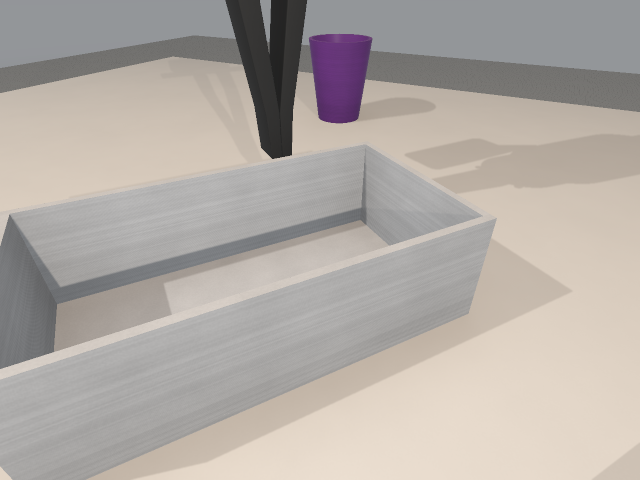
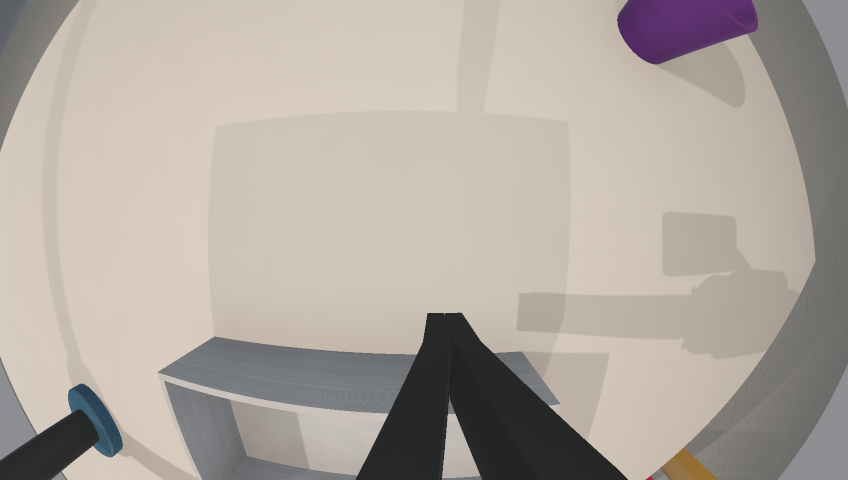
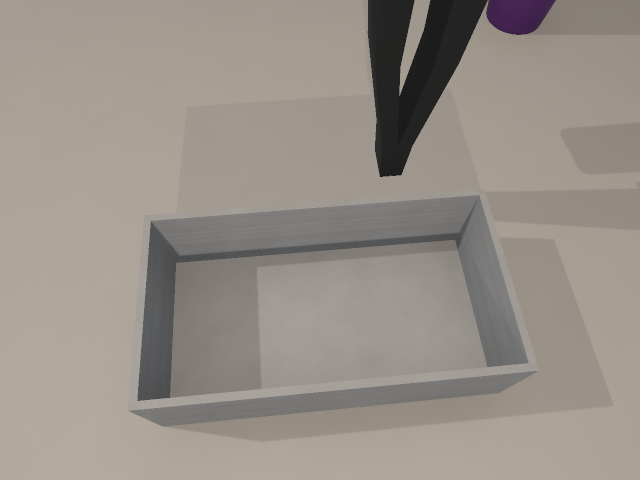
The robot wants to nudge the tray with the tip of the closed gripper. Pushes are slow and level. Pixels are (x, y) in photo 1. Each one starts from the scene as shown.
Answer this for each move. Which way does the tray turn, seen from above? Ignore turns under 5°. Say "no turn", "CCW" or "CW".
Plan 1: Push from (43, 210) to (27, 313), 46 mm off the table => CCW
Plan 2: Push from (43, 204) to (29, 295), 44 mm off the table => CCW
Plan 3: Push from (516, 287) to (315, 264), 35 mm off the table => CCW
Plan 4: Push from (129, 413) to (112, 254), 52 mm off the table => CW
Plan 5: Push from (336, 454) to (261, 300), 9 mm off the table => no turn
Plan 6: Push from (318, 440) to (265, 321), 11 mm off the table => no turn
